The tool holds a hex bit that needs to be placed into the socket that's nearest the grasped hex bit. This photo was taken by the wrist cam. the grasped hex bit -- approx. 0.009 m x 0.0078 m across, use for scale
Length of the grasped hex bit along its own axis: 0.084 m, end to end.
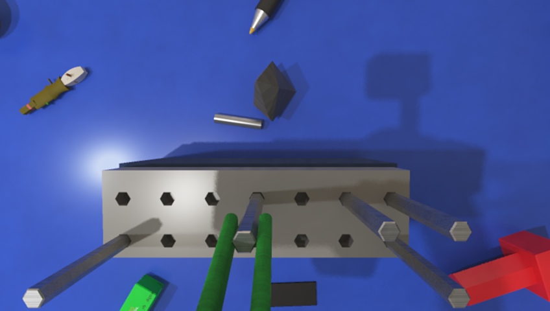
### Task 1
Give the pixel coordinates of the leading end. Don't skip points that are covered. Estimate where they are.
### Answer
[256, 199]

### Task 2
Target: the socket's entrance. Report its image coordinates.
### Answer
[257, 198]

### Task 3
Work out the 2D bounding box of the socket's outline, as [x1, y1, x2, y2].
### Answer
[249, 192, 264, 205]

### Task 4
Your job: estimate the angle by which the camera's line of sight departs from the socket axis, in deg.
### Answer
11°

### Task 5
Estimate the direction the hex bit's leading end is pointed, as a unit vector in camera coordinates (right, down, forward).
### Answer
[-0.01, -0.04, 1.00]

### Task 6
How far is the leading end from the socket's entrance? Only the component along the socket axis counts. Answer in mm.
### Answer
Can't tell exactly when looking along the axis: roughly 0 to 10 mm. A side view would help.

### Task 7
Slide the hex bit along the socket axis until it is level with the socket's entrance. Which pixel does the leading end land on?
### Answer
[256, 198]

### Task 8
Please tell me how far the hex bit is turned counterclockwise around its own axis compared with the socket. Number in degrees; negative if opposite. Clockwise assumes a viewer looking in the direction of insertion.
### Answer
0
